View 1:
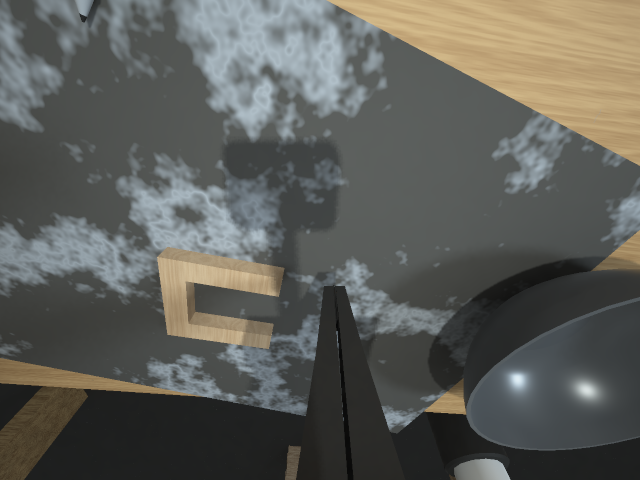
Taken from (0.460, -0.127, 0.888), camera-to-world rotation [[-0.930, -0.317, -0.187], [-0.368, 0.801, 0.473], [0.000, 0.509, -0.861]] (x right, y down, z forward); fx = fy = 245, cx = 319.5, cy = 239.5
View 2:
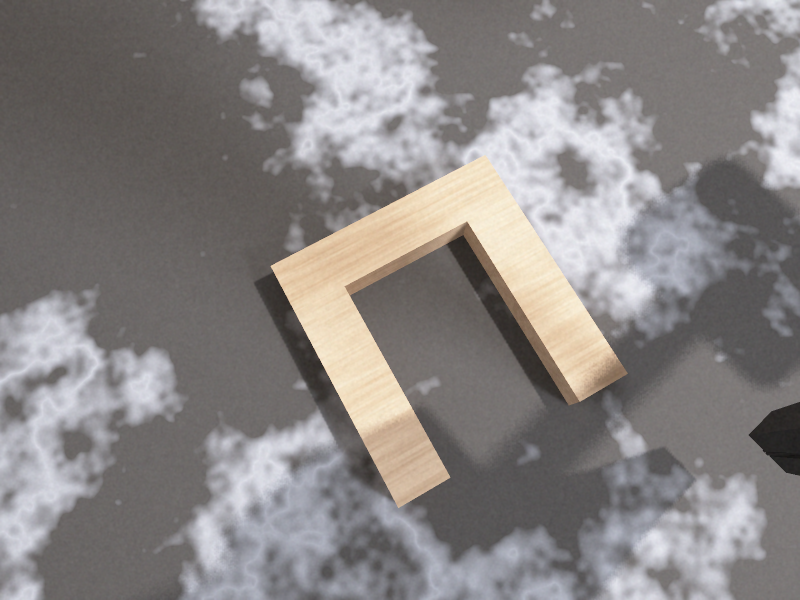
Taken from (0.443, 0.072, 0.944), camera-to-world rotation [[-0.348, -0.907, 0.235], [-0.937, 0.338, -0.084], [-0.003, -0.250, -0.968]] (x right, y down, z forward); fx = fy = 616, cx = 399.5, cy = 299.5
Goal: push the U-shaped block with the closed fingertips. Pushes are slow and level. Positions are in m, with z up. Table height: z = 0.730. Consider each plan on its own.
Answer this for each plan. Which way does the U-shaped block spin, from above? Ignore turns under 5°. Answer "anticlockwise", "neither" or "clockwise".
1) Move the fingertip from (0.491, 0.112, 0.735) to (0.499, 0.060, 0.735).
clockwise
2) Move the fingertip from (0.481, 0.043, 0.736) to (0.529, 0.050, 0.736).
neither
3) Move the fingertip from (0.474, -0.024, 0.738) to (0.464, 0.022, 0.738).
clockwise
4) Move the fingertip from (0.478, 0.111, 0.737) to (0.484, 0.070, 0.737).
neither
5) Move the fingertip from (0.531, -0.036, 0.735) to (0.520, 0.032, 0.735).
anticlockwise
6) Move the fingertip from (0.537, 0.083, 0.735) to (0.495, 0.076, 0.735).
anticlockwise
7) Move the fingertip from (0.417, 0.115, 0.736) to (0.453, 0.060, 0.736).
anticlockwise
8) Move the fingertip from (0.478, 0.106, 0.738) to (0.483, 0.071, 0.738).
neither
